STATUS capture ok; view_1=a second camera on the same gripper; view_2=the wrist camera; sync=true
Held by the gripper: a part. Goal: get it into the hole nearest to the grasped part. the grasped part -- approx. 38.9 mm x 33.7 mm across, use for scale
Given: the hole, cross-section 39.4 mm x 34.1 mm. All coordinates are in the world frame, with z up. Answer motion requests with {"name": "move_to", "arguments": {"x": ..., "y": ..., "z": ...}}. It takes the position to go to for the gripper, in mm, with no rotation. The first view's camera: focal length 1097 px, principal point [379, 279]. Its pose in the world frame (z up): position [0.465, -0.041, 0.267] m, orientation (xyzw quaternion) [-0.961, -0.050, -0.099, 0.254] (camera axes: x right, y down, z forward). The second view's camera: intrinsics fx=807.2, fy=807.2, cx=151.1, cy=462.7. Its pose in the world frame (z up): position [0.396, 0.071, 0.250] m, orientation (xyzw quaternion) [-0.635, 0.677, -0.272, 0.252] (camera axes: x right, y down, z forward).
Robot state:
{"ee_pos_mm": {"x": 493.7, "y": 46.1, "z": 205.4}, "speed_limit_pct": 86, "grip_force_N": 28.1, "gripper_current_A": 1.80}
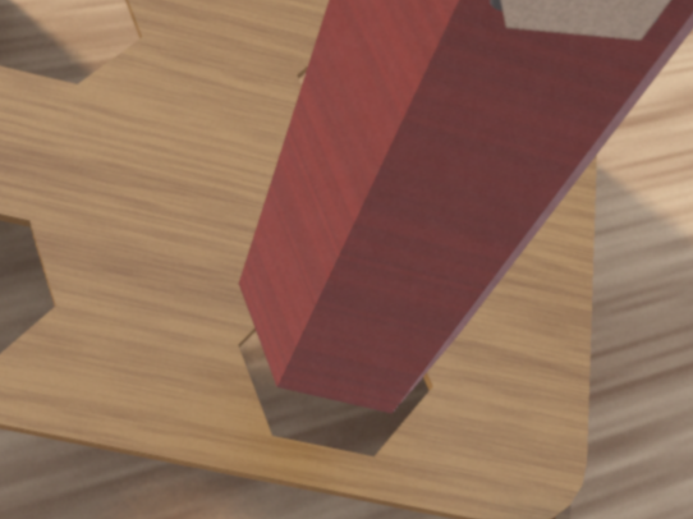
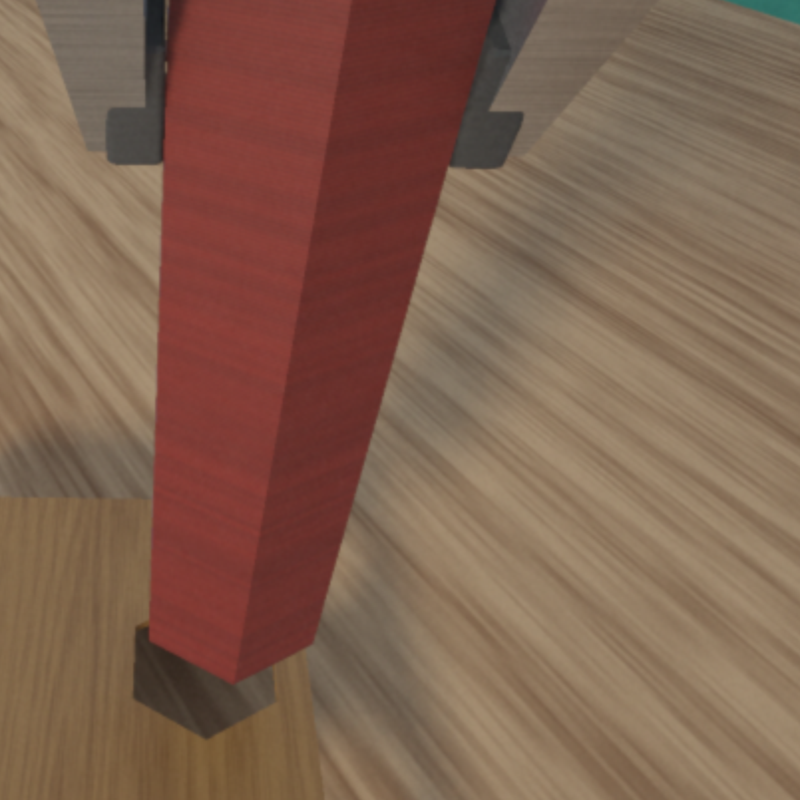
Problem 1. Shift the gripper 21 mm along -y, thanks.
{"name": "move_to", "arguments": {"x": 493.7, "y": 25.1, "z": 205.4}}
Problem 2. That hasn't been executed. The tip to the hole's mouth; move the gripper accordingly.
{"name": "move_to", "arguments": {"x": 496.8, "y": 49.5, "z": 177.1}}
